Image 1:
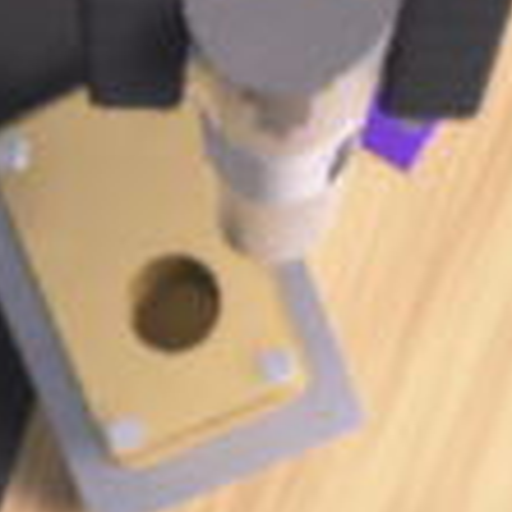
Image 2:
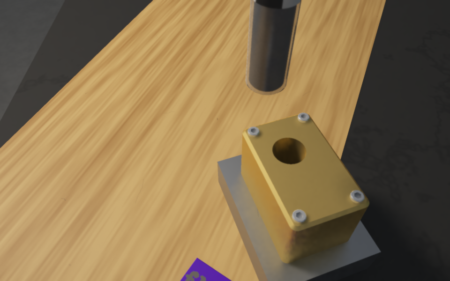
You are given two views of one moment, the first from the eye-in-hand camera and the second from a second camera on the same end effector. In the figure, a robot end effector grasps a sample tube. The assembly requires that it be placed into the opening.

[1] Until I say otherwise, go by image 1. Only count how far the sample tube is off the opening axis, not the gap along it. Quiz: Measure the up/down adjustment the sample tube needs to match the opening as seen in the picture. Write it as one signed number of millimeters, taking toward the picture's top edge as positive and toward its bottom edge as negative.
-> -6.0 mm
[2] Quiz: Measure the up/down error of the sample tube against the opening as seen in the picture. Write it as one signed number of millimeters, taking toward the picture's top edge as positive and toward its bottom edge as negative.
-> +6.0 mm
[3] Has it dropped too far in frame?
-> No
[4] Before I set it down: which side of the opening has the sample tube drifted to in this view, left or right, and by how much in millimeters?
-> Right, 16.0 millimeters
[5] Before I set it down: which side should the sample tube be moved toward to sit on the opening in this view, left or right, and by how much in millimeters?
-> Left, 16.0 millimeters
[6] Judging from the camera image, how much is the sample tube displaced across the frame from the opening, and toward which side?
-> 16.0 mm toward the right
